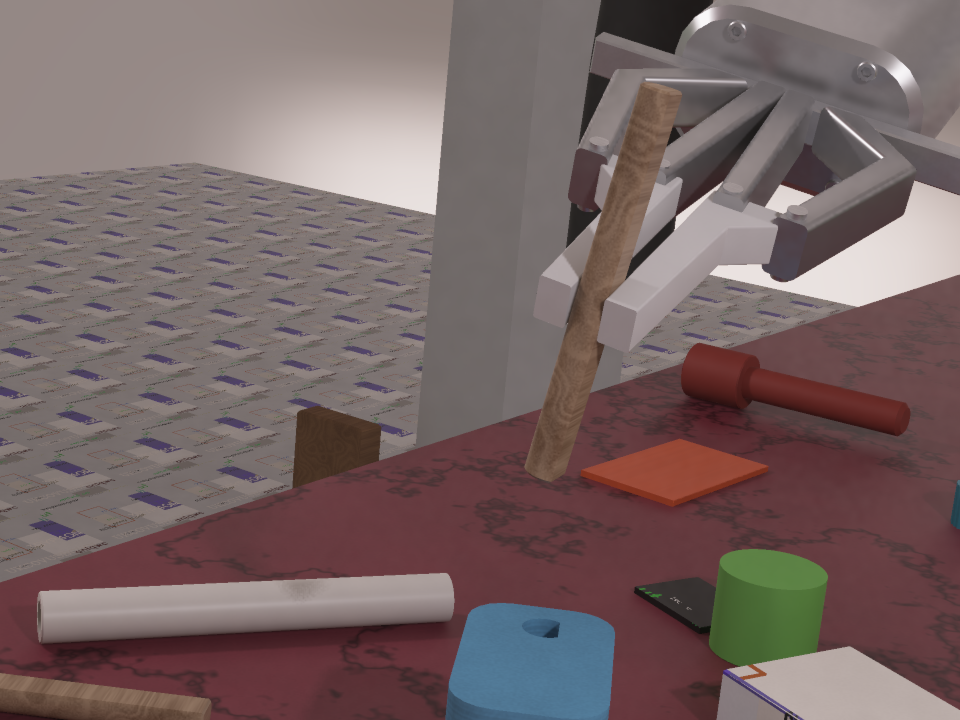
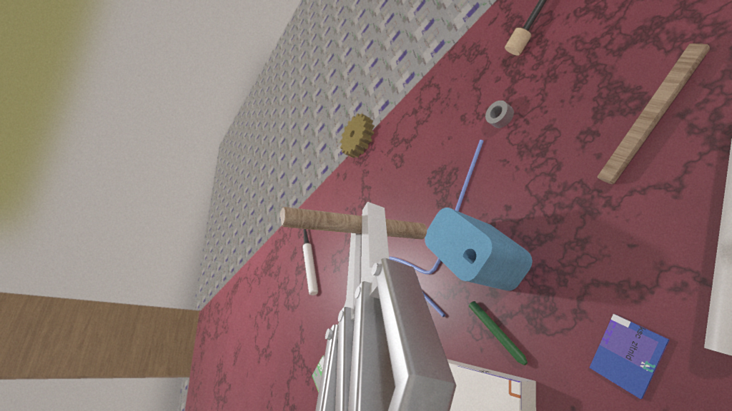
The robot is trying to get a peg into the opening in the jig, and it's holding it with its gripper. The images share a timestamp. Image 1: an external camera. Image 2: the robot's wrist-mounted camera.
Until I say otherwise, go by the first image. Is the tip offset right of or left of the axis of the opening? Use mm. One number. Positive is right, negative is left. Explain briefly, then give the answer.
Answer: Tip at (545, 475), opening at (545, 628)
Gap along the axis ≈ 37.3 mm
Pushed straight in, it lands at (528, 643)
Its miss has a component of 15.5 px left
Scale that way ≈ 4.71 px/mm
Offset = 15.5 / 4.71 = 3.3 mm
=> -3.3
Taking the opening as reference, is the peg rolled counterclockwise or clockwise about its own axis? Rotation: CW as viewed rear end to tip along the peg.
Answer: clockwise
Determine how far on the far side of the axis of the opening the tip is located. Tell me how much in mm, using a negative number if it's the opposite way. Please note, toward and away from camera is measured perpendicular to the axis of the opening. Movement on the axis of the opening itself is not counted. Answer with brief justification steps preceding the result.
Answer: The first image: tip at (545, 475), opening at (545, 628)
The second image: tip at (422, 231), opening at (469, 256)
Let g be the gap along the axis, d the offset away from the first image's camera, and s the offset to the right in the first image
s ≈ -3.3 mm
In the first image it looks 30.8 mm out along the axis: 0.92 g + 0.39 d = 30.8
In the second image it looks 28.6 mm out along the axis: 0.61 g - 0.75 d + 0.26 s = 28.6
Solving: g = 37.3 mm, d = -9.0 mm
=> -9.0
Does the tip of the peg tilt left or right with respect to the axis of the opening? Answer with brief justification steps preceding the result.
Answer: Tip at (545, 475)
50 mm back along its center line: (616, 245)
If it were straight, that would be at (571, 235)
The difference has a component of 45.9 px right
At about 5.09 px/mm, that's 45.9 / 5.09 = 9.0 mm
Its rear end leans asin(9.0 / 50) = 10° that way, so its tip points left
=> left
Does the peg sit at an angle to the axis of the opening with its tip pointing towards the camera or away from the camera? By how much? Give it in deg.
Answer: 2 degrees away
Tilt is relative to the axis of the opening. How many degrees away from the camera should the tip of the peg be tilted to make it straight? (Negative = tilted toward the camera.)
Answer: -2°
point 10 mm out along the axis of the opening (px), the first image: (549, 584)
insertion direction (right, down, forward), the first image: [-0.09, 0.96, 0.26]
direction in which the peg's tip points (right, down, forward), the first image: [-0.27, 0.92, 0.29]
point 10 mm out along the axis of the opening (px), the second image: (459, 253)
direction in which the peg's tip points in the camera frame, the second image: [0.86, 0.12, 0.49]
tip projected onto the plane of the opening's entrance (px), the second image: (462, 244)
